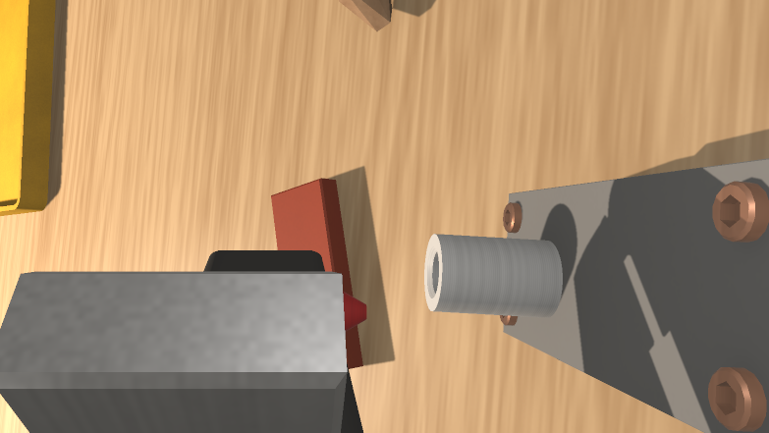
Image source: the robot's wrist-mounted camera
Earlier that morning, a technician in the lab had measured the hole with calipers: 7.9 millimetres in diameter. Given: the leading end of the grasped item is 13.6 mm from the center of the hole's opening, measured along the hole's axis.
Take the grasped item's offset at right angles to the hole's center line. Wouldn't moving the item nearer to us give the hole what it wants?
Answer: No
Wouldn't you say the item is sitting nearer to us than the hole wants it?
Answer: Yes
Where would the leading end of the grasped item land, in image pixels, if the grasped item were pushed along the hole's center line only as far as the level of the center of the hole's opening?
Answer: x=447, y=316
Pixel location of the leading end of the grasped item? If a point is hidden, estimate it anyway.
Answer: x=366, y=311
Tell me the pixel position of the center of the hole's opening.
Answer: x=432, y=272
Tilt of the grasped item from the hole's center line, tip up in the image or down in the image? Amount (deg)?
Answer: 3.2 degrees up
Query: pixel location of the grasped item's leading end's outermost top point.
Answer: x=366, y=304
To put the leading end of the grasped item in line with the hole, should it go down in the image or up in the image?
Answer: Up
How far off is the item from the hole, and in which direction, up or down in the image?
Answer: 7.5 mm down
